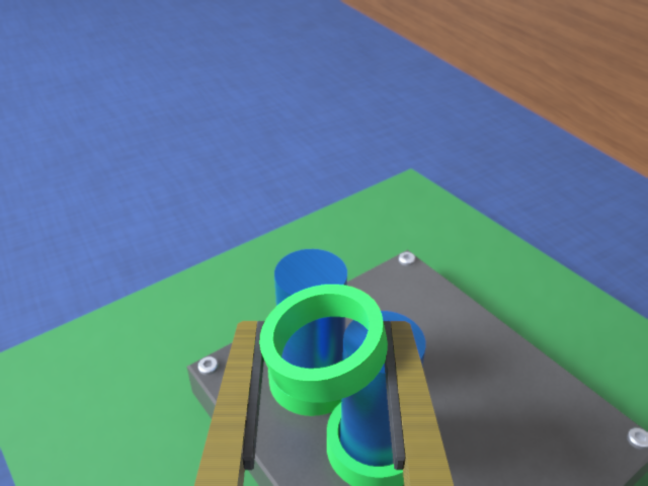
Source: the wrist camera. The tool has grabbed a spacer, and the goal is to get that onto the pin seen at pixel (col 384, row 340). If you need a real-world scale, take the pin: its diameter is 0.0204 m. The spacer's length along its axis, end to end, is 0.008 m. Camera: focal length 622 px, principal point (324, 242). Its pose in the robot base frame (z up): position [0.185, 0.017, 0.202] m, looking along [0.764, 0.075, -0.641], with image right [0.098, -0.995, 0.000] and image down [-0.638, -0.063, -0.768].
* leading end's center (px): (327, 351)
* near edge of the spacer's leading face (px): (323, 403)
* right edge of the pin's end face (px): (425, 342)
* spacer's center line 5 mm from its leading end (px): (323, 337)
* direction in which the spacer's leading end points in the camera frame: [0.21, 0.75, 0.63]
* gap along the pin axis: 4.6 mm
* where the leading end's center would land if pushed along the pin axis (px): (327, 364)
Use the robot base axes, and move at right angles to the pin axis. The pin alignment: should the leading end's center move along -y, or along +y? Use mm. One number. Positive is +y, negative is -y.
-13.3
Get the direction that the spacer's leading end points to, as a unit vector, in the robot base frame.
[0.03, -0.20, -0.98]
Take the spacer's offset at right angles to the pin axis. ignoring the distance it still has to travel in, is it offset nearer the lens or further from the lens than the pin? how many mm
nearer the lens, 8.7 mm
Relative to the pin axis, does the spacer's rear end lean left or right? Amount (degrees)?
left, 12°
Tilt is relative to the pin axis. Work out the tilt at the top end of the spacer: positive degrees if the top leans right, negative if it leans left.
-12°
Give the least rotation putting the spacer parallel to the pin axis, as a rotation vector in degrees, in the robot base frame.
[12, 2, 0]
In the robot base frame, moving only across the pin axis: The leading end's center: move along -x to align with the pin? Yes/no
no
